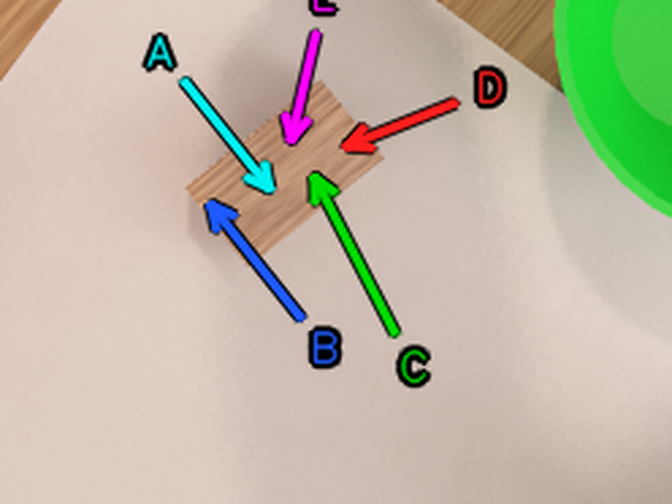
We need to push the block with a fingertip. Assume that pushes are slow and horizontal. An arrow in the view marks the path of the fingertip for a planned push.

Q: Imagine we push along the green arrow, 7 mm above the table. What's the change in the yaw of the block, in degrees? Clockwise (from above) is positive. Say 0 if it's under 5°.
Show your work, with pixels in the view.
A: The push goes from [394, 332] to [314, 177].
In the view, it goes mostly up.
The center of mass is at [283, 171].
The push's line passes right of the center of mass.
Pushing up, right of the center of mass, turns it counterclockwise.
Answer: -18
